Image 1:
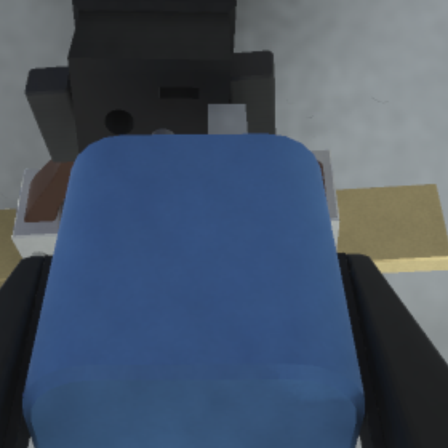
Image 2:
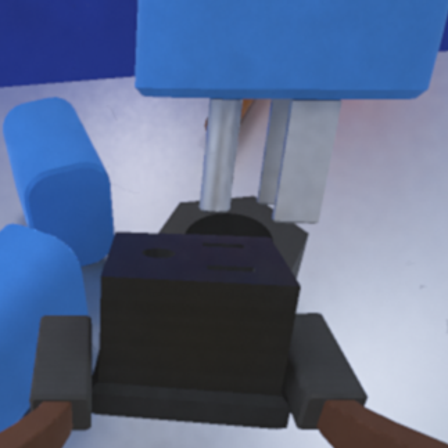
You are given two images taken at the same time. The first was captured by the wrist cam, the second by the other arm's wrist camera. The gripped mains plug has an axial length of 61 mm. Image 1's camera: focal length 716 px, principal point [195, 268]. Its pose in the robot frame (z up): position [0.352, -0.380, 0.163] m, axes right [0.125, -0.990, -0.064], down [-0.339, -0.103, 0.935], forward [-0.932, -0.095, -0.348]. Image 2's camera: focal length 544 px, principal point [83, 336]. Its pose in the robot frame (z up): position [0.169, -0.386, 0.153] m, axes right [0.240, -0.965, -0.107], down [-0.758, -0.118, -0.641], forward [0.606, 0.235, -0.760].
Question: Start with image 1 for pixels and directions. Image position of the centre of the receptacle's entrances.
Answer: [151, 123]
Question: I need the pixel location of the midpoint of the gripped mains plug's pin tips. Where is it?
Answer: [196, 138]
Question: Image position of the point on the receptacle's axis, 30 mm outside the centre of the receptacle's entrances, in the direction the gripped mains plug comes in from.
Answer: [142, 231]
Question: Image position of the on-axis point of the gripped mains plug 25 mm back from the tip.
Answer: [195, 233]
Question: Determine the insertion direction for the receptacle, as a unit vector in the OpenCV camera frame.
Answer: [0.01, -0.70, 0.71]
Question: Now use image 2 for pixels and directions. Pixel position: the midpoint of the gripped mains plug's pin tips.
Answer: [251, 212]
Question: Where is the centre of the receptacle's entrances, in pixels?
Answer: [194, 254]
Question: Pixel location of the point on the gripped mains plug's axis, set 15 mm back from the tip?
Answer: [265, 110]
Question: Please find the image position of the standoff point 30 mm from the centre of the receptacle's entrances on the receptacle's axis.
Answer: [214, 47]
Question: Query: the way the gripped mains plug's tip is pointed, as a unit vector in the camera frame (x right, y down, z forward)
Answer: [0.00, 0.90, 0.43]
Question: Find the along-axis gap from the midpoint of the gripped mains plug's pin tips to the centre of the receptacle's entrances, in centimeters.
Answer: 0.70
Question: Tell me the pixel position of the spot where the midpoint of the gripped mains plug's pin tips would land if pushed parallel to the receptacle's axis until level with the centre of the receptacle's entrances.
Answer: [245, 254]
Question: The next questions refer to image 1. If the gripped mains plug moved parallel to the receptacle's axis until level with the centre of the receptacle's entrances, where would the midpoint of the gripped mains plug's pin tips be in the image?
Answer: [196, 116]
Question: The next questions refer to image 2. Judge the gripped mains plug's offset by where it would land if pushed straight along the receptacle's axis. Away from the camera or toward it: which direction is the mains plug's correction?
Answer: Toward the camera.
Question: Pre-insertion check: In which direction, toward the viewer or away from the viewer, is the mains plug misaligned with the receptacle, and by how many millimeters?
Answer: Away from the viewer, 2.5 mm
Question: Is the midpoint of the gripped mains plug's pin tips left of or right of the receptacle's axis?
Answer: Right
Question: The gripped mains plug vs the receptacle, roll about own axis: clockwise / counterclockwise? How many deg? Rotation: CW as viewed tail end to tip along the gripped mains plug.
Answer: 2° counterclockwise
